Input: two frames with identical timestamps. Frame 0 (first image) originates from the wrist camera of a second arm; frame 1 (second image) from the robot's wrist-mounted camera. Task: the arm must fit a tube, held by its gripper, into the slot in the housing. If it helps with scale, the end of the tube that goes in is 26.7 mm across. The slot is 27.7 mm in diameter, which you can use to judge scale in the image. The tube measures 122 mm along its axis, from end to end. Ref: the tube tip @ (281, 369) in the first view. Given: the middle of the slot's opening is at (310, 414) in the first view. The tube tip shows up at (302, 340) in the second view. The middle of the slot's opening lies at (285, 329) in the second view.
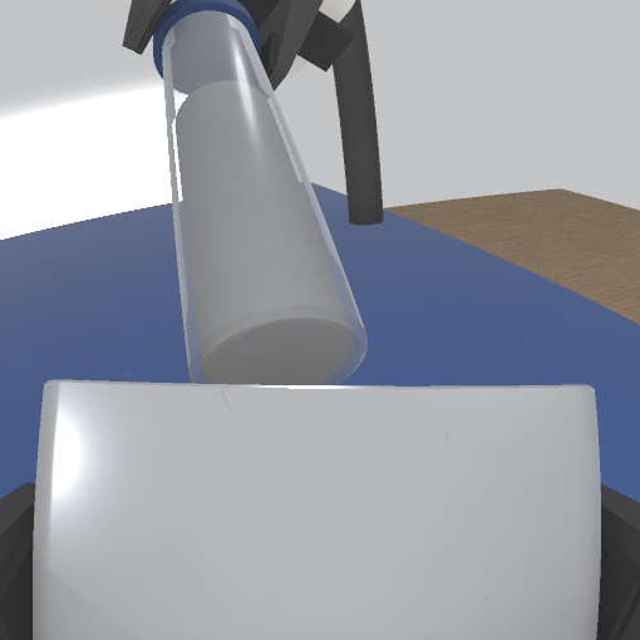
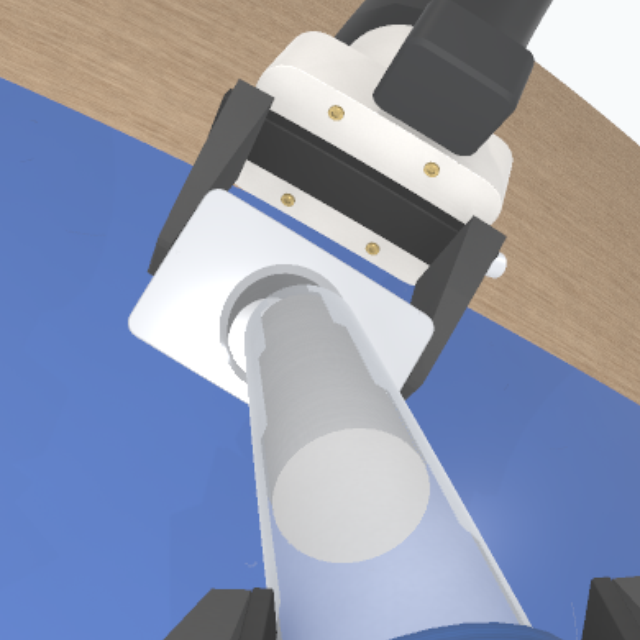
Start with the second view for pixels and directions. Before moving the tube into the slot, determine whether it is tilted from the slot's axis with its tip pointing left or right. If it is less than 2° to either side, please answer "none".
none

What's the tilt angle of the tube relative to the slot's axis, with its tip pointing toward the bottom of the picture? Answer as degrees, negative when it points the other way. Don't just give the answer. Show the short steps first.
Tip at (302, 340)
50 mm back along its center line: (334, 442)
If it were straight, that would be at (333, 323)
The difference has a component of 119.6 px toward the bottom of the picture
At about 6.26 px/mm, that's 119.6 / 6.26 = 19.1 mm
Its rear end leans asin(19.1 / 50) = 22° that way, so its tip points toward the top of the picture
Answer: -22

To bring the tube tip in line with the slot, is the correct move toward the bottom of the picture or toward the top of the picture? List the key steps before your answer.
Tip at (302, 340), slot at (285, 329)
Gap along the axis ≈ 6.5 mm
Pushed straight in, it lands at (299, 341)
Its miss has a component of 11.4 px toward the bottom of the picture
Scale that way ≈ 4.2 px/mm
Offset = 11.4 / 4.2 = 2.7 mm
Answer: up

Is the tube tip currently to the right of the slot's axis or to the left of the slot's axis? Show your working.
Tip at (302, 340), slot at (285, 329)
Gap along the axis ≈ 6.5 mm
Pushed straight in, it lands at (299, 341)
Its miss has a component of 14.0 px right
Scale that way ≈ 4.19 px/mm
Offset = 14.0 / 4.19 = 3.3 mm
Answer: right
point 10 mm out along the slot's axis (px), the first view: (310, 345)
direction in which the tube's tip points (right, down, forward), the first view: [0.17, 0.80, -0.57]
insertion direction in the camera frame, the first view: [-0.02, 0.96, -0.28]
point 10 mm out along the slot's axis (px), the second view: (288, 327)
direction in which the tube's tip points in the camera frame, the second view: [-0.16, -0.38, 0.91]
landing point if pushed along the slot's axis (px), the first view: (280, 414)

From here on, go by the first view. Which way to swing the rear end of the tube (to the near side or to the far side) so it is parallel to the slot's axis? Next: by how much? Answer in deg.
19° to the near side
